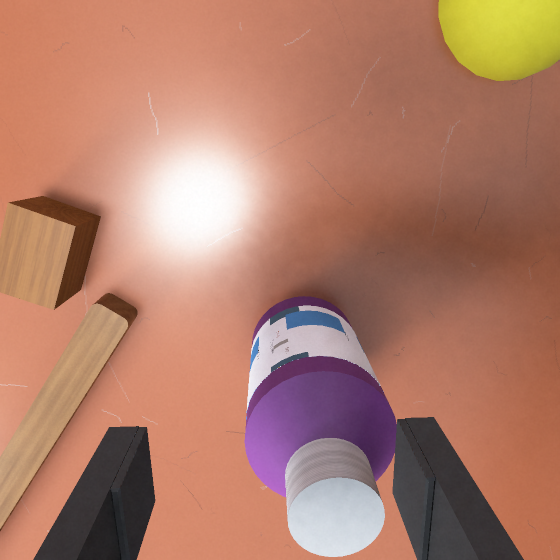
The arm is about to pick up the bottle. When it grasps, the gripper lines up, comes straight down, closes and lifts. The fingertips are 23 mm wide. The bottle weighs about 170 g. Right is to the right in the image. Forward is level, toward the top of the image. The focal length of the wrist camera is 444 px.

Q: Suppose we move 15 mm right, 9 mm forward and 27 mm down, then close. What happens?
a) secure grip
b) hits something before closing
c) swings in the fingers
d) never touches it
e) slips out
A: d
